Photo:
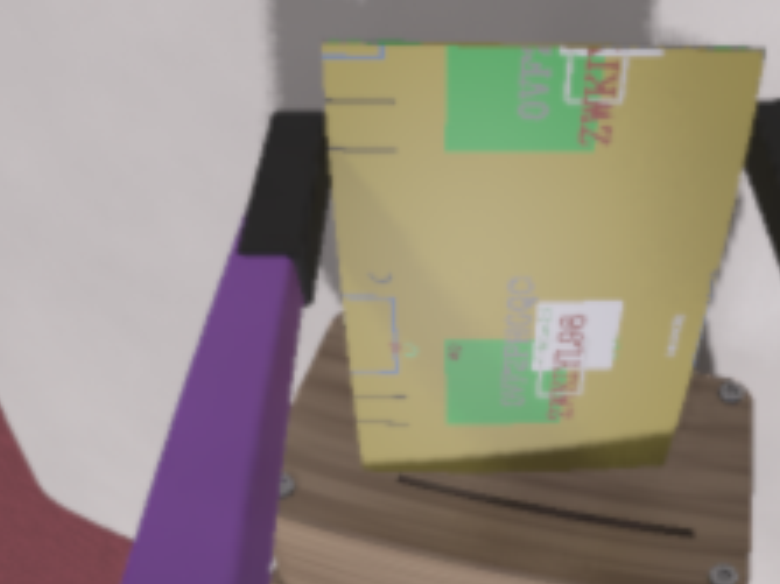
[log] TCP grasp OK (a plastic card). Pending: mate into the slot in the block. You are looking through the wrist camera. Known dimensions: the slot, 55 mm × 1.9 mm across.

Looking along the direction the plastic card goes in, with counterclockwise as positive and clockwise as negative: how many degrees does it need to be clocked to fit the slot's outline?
-14°

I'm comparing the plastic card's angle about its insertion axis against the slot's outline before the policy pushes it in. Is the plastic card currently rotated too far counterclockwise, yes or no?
Yes.

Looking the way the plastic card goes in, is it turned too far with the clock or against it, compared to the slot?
Against it

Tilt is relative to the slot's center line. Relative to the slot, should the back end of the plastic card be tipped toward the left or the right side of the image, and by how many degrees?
Toward the right side, 3 degrees

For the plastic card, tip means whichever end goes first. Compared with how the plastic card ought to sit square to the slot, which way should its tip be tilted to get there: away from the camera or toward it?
Away from the camera

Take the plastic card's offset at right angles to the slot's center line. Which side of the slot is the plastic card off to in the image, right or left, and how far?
Left, 7 mm

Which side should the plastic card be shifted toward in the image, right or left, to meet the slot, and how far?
Right, 7 mm

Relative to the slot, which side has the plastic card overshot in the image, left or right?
Left

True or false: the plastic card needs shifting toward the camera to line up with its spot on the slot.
True

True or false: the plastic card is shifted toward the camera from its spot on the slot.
False

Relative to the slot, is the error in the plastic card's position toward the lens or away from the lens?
Away from the lens
